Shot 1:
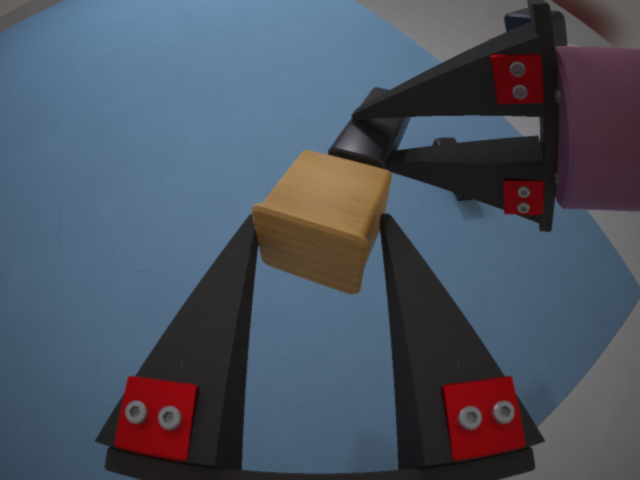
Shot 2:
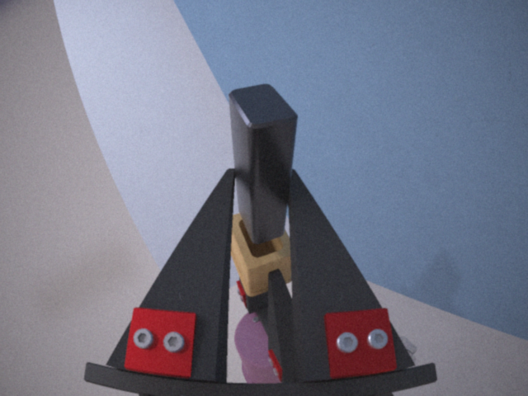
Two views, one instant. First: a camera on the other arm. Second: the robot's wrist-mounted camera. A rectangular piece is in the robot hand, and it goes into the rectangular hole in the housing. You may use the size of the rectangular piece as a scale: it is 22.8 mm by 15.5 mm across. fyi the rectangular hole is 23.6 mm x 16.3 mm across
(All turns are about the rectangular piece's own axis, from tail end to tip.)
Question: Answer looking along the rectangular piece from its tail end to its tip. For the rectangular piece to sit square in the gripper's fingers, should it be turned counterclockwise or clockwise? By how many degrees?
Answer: Clockwise, 22°
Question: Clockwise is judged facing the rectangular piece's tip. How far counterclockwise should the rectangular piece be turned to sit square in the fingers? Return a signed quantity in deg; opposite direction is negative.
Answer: 22
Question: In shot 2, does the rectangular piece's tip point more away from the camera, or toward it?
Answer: Away
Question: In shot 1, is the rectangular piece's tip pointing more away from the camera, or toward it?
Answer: Toward
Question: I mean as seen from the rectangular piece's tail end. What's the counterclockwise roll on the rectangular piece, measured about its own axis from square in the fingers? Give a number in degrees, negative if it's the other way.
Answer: 22
